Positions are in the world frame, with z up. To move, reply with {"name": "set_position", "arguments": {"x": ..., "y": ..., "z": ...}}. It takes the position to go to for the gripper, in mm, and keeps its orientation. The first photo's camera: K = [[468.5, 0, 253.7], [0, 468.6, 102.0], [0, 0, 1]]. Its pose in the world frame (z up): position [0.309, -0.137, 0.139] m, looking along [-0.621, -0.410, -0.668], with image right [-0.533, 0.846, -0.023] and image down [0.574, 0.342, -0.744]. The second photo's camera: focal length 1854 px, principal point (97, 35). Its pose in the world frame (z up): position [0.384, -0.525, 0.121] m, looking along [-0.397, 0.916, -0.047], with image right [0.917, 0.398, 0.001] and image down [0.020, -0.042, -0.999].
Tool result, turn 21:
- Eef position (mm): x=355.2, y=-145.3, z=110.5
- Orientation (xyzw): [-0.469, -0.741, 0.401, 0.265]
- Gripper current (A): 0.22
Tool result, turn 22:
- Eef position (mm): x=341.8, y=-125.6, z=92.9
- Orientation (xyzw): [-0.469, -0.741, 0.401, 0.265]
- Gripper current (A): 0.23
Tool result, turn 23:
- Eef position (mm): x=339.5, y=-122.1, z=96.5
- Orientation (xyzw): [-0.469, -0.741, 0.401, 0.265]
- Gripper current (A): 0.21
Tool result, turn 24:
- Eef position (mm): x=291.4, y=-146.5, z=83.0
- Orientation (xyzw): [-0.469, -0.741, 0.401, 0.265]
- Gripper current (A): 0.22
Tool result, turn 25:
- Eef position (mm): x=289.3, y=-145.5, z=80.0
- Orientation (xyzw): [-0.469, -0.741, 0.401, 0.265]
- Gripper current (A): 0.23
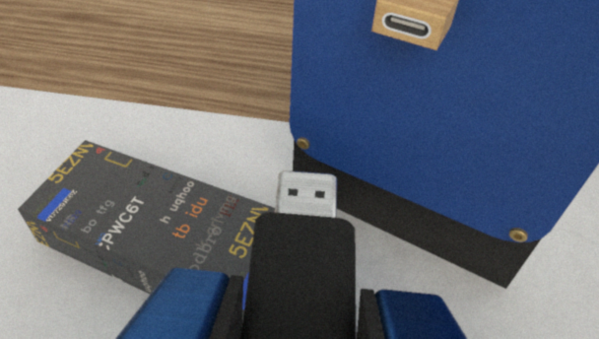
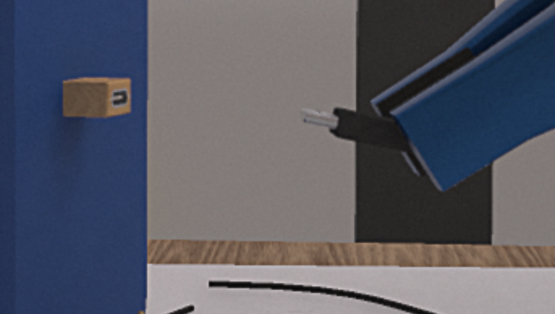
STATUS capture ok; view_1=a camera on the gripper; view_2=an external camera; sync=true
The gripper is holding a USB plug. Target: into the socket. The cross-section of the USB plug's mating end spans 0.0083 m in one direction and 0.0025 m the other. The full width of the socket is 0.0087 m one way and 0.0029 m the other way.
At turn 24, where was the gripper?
x=291.4, y=-146.5, z=83.0
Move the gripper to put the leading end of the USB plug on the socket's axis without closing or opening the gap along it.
{"name": "set_position", "arguments": {"x": 289.3, "y": -145.6, "z": 82.2}}
